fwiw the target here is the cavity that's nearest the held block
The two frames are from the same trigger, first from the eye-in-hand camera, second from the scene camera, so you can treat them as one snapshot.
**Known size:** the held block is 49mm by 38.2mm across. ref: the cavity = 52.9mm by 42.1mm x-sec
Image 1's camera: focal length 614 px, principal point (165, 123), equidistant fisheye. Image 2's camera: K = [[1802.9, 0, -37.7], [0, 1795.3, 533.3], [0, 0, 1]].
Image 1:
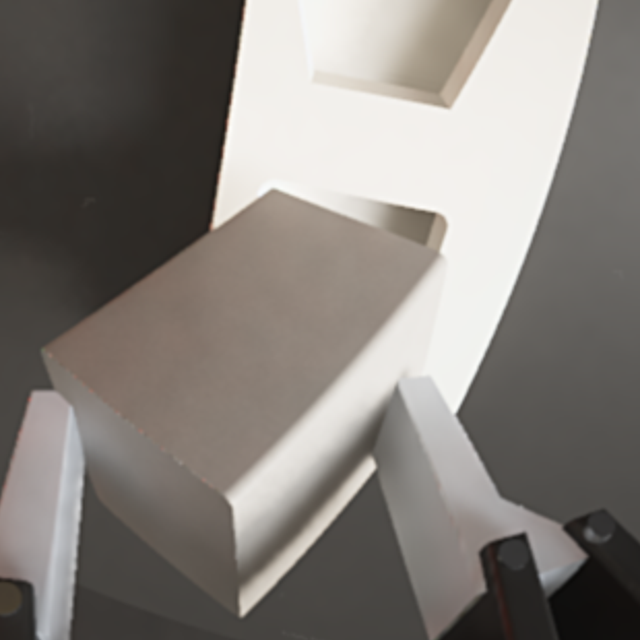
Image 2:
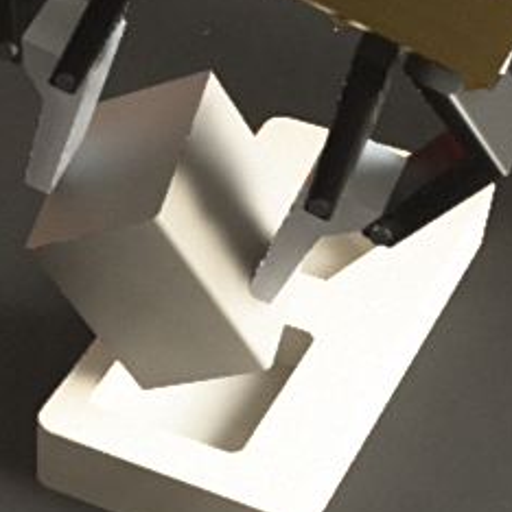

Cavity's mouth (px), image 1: (330, 300)
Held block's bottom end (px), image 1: (344, 315)
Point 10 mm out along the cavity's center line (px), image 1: (329, 325)
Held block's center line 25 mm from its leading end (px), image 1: (266, 395)
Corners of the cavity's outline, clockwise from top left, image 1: (261, 176), (453, 214), (384, 400), (222, 367)
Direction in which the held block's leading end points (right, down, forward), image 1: [0.71, -0.39, 0.58]
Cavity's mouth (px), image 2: (204, 367)
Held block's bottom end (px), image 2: (226, 307)
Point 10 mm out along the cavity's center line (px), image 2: (207, 338)
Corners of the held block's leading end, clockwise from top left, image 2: (188, 251), (315, 223), (270, 370), (138, 392)
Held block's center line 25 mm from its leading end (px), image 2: (178, 241)
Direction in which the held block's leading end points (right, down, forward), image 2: [0.56, 0.58, 0.59]
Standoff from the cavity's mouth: 16 mm
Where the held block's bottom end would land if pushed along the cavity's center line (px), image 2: (221, 354)
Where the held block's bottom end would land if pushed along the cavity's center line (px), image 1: (345, 276)
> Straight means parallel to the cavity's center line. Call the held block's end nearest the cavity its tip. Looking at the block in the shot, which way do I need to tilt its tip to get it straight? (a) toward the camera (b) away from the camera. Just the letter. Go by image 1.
b
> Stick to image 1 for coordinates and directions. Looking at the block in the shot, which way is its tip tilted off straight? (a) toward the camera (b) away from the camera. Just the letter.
a
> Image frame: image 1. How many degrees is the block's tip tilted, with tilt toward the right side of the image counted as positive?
32°
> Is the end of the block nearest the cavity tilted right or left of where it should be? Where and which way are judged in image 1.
right
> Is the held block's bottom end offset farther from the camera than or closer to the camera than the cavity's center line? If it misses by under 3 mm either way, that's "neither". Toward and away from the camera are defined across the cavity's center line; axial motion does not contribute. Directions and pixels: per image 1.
Closer
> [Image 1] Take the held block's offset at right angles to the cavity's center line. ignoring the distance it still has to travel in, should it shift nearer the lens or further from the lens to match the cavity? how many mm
further from the lens, 6 mm
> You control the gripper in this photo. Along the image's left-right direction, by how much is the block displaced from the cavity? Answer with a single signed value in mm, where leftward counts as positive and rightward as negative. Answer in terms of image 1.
-3 mm
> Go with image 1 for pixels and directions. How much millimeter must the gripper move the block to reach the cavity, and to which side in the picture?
3 mm to the left
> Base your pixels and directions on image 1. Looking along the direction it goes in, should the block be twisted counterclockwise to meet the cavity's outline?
No.
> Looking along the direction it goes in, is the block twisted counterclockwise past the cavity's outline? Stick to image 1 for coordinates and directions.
Yes.
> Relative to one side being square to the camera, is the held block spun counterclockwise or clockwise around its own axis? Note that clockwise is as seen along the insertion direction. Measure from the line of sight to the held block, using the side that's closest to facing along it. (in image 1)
Counterclockwise
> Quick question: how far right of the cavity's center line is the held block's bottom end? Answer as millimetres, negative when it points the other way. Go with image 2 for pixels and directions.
+4
